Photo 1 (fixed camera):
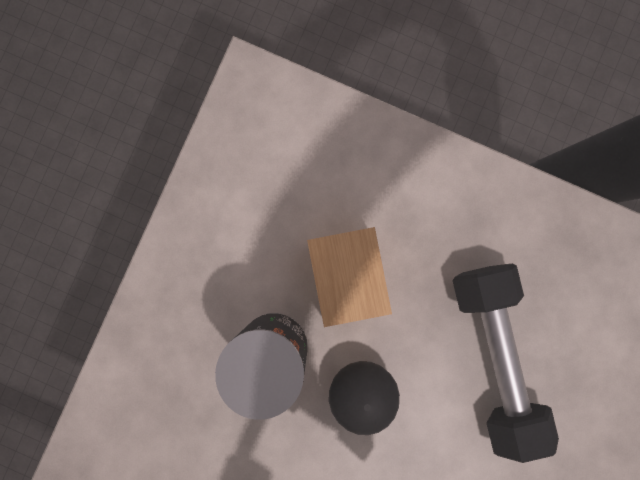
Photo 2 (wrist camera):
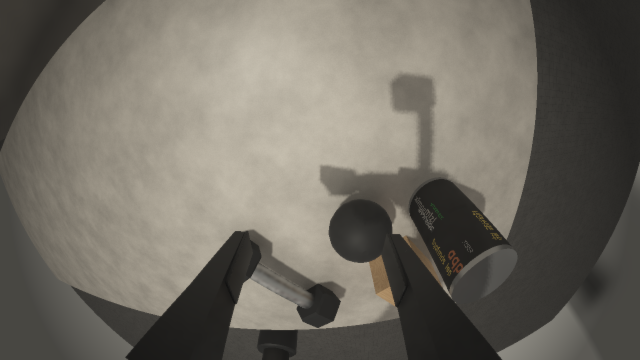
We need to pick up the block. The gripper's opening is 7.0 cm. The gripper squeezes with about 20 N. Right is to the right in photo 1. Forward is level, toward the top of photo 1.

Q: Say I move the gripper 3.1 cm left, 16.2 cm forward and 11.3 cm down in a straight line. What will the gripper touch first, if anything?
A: The can
